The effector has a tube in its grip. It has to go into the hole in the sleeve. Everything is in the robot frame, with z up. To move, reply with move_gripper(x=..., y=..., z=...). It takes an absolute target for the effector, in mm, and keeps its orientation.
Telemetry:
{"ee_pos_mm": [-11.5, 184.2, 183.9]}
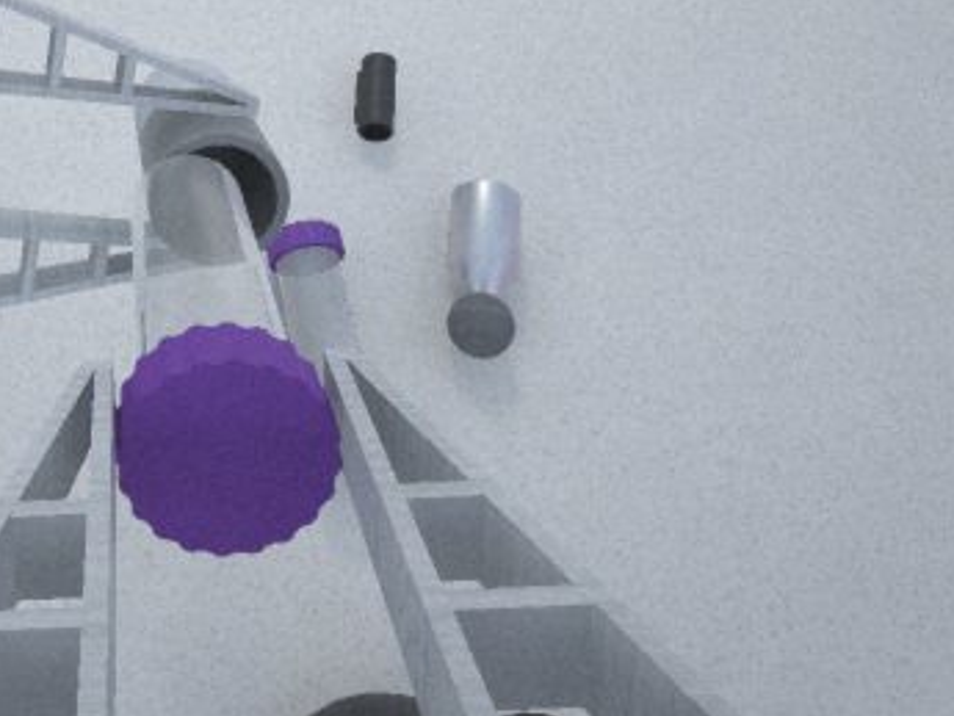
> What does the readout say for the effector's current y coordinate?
184.2 mm
